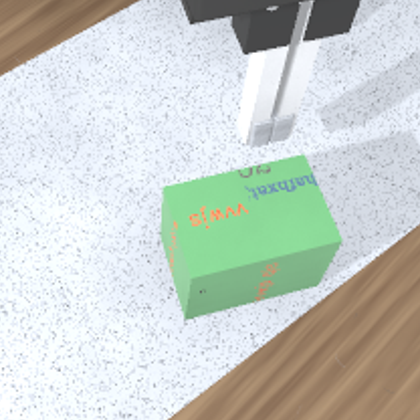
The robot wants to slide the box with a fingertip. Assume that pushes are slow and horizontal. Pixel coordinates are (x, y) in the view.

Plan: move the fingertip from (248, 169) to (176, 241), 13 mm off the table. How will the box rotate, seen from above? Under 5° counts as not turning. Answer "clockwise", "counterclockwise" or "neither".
counterclockwise
